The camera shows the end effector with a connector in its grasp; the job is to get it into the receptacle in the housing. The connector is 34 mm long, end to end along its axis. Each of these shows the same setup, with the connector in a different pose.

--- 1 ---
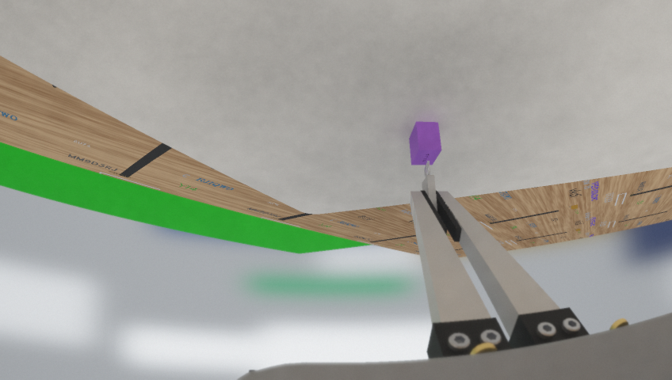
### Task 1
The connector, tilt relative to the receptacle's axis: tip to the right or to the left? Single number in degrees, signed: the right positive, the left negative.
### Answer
0

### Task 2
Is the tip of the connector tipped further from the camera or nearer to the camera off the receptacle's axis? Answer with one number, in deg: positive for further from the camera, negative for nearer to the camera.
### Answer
0

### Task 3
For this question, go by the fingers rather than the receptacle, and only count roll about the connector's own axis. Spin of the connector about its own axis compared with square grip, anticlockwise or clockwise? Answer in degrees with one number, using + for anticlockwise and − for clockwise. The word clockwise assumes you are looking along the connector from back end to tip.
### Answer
0

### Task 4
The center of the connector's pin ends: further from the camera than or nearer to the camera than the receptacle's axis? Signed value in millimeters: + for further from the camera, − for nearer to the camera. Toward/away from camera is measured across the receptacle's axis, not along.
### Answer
0
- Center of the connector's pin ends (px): [426, 163]
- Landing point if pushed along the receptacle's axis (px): [425, 157]
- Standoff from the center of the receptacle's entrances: 3 mm

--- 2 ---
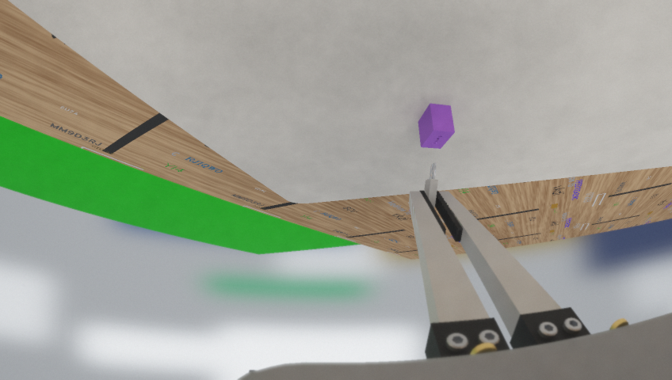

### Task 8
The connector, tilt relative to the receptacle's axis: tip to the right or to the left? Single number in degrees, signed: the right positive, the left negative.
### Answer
13

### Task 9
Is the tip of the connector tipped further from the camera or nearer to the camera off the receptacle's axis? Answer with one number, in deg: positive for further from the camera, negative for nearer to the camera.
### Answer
-15

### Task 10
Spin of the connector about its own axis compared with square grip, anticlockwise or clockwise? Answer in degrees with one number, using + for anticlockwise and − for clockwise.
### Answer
1

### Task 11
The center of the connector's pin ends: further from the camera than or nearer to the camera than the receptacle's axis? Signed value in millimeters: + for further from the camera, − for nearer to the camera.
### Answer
-2
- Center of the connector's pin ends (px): [433, 163]
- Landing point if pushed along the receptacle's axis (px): [430, 138]
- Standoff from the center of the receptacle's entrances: 13 mm

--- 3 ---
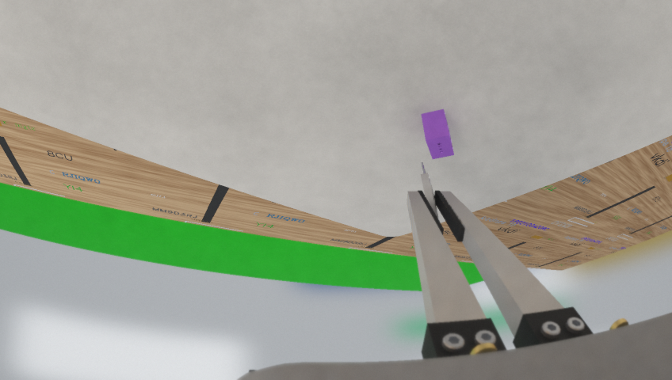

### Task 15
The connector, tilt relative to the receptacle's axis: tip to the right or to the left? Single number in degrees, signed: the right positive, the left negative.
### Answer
-4

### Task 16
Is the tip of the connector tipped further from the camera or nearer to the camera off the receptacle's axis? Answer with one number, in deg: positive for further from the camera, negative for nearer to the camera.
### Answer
10

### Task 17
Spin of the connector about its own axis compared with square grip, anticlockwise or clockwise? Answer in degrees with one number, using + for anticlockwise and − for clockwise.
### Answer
22

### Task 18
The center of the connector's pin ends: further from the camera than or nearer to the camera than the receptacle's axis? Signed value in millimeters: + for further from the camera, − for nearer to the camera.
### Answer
11
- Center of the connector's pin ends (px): [423, 167]
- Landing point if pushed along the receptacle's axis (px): [422, 162]
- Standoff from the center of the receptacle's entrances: 3 mm

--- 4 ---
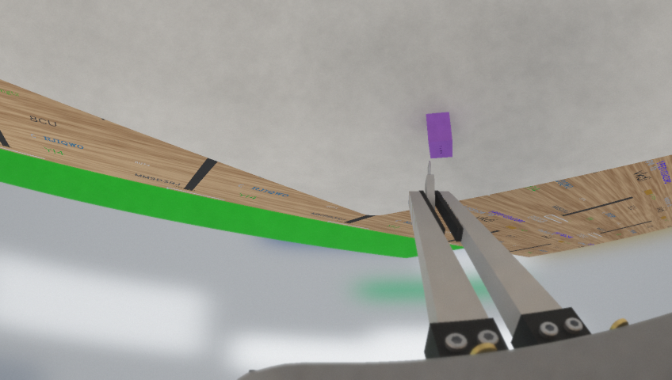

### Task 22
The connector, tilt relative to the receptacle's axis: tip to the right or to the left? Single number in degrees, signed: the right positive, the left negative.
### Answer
2

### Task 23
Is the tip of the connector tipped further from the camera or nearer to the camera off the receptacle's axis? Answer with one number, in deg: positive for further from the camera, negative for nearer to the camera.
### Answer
1

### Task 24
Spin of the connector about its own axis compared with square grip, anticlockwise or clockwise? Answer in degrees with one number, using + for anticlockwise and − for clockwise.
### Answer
8

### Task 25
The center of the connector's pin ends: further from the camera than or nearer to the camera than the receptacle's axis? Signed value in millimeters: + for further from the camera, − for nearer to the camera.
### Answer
6
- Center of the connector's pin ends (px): [429, 164]
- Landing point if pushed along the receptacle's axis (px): [428, 155]
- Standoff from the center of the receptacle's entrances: 4 mm

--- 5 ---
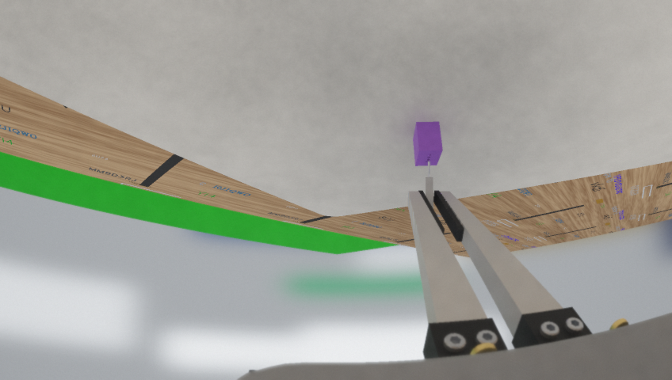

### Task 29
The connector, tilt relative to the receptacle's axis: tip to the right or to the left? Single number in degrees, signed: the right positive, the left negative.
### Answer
4

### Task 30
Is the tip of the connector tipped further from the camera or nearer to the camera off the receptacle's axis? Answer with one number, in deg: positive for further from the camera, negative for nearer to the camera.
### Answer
-10

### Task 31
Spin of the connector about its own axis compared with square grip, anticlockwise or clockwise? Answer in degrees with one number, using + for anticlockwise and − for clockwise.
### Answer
15

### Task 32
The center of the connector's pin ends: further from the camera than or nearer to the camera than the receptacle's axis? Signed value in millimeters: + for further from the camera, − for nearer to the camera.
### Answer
0
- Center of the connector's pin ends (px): [428, 163]
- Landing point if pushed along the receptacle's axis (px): [428, 158]
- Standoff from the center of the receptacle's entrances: 2 mm

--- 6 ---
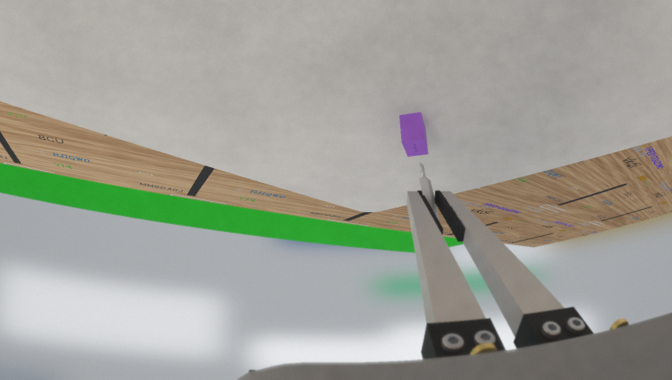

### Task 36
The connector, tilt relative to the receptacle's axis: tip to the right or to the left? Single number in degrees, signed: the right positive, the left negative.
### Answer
-9

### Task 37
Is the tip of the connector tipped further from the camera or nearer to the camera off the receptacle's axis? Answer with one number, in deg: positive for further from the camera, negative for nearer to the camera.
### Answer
-9

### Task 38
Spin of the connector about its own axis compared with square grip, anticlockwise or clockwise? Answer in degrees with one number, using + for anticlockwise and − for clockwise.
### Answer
25

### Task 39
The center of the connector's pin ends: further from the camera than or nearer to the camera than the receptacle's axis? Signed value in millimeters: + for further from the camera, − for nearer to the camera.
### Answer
-4
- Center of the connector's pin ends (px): [421, 163]
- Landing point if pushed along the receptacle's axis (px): [419, 144]
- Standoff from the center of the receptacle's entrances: 10 mm
